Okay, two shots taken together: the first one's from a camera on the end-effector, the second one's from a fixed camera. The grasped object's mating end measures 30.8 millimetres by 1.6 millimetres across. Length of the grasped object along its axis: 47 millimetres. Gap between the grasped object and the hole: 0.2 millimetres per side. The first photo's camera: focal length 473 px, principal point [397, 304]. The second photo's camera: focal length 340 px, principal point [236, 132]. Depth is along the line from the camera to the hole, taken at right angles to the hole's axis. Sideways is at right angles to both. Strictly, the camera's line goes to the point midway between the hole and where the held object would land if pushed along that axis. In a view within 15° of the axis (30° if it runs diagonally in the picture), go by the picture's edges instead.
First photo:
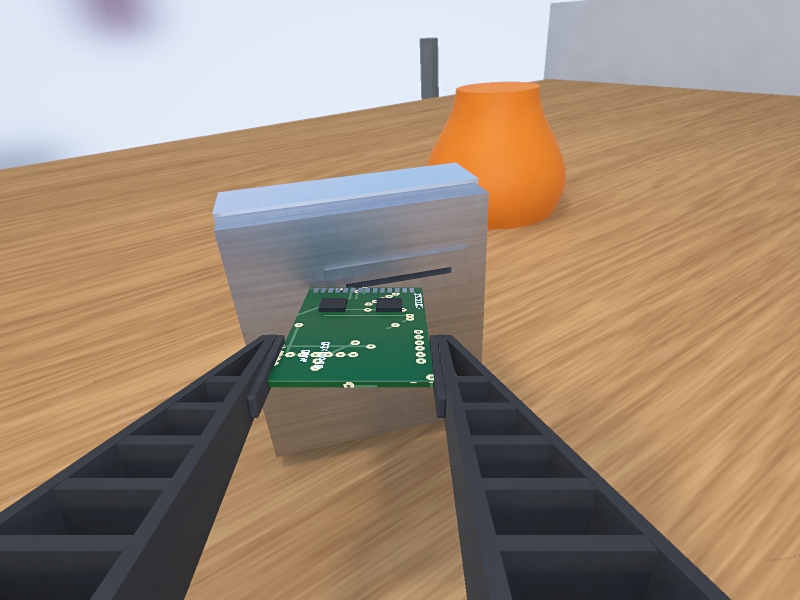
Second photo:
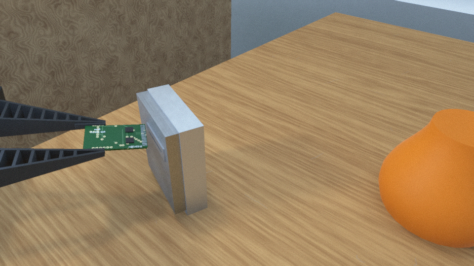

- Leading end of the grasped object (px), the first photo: [366, 290]
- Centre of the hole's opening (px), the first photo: [399, 278]
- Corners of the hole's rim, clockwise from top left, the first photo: [345, 284], [451, 266], [451, 272], [346, 290]
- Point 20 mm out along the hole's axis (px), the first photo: [418, 313]
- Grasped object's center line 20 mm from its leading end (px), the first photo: [361, 321]
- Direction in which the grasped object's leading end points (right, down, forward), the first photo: [0.00, -0.40, 0.92]
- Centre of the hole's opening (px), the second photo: [155, 141]
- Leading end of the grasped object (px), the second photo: [146, 135]
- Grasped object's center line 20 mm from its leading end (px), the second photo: [120, 136]
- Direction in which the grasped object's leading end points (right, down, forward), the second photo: [0.95, -0.04, 0.31]
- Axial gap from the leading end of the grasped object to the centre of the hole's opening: 3.8 mm
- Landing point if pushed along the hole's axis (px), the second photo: [150, 134]
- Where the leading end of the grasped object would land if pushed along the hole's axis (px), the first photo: [363, 283]
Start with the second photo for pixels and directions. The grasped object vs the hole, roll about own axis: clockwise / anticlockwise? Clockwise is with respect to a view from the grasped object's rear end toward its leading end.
Clockwise
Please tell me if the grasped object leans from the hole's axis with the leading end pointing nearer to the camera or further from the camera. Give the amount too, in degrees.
Nearer, 6 degrees
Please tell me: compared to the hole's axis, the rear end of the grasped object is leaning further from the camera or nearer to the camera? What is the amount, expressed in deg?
Further, 6 degrees
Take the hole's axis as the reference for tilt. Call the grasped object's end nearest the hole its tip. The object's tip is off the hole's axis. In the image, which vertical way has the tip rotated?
Down
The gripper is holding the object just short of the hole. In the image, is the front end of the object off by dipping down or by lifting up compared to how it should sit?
down
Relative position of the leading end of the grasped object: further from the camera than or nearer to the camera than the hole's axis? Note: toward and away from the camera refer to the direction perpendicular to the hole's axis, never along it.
Further
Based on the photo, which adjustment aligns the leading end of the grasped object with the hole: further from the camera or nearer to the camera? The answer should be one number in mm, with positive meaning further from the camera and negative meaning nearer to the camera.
-8.4
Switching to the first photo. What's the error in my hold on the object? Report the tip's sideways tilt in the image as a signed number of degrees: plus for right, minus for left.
10°
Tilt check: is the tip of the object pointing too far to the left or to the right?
right
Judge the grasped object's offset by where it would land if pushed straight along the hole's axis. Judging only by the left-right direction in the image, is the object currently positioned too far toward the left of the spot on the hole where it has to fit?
Yes
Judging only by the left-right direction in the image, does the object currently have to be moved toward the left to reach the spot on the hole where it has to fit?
No
